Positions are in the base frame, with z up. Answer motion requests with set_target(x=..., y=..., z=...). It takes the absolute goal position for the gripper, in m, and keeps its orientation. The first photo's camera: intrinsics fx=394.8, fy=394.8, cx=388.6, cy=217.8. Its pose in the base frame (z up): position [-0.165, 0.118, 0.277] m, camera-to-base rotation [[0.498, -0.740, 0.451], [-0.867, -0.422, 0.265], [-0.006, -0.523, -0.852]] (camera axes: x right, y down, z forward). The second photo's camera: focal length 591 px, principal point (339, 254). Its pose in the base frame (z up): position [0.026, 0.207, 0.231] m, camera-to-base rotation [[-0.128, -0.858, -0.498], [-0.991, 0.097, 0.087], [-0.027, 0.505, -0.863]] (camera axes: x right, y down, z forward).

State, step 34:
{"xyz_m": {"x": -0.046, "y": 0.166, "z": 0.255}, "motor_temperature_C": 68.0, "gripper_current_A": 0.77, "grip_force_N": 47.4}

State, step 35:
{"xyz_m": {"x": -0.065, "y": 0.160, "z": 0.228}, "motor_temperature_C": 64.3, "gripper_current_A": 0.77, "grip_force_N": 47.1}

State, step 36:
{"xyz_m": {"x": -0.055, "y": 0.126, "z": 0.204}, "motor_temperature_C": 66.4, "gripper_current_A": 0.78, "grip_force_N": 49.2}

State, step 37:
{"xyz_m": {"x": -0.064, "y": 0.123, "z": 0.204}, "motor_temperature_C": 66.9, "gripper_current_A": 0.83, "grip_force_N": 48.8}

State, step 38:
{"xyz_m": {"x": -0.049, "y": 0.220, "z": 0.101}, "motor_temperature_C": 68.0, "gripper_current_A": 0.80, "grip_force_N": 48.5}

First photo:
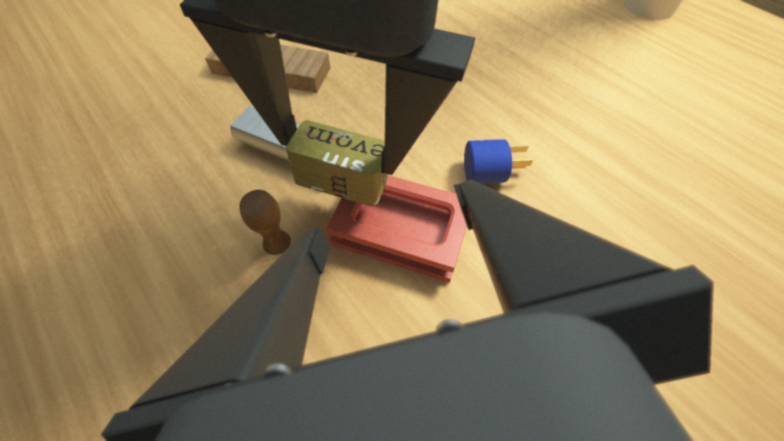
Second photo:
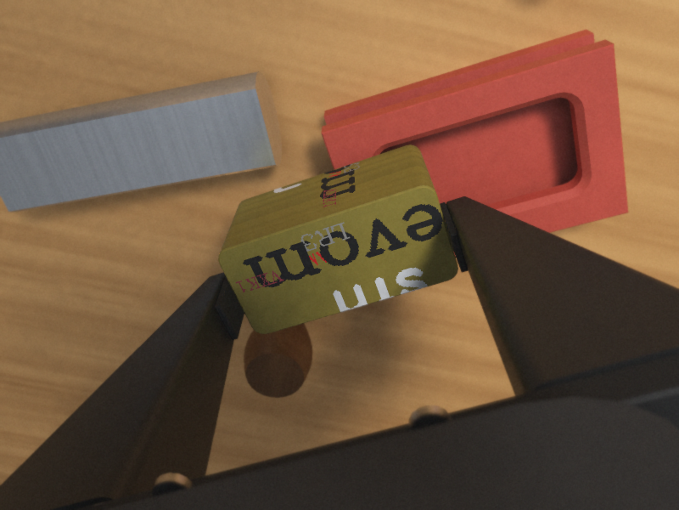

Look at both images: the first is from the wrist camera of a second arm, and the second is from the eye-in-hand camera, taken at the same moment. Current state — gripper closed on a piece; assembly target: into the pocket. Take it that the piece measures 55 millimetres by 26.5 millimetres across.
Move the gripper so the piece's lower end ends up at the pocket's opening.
set_target(x=-0.045, y=0.177, z=0.091)
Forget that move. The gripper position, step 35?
{"x": -0.065, "y": 0.160, "z": 0.228}
